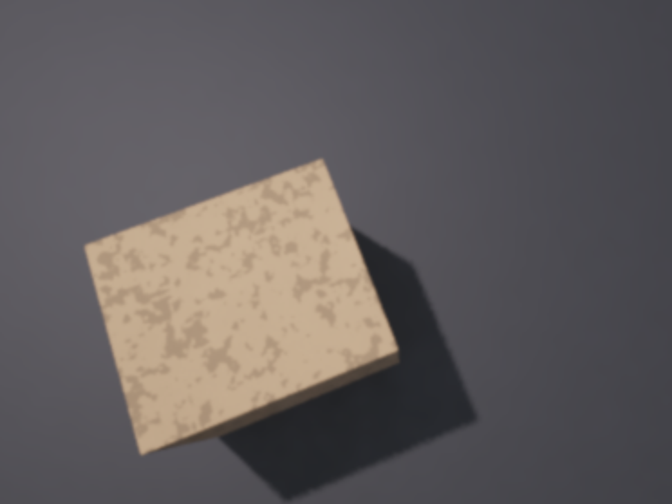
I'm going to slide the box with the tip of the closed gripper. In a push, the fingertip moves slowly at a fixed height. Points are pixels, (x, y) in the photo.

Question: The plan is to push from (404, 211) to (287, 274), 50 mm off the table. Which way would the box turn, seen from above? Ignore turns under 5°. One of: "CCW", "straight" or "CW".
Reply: straight
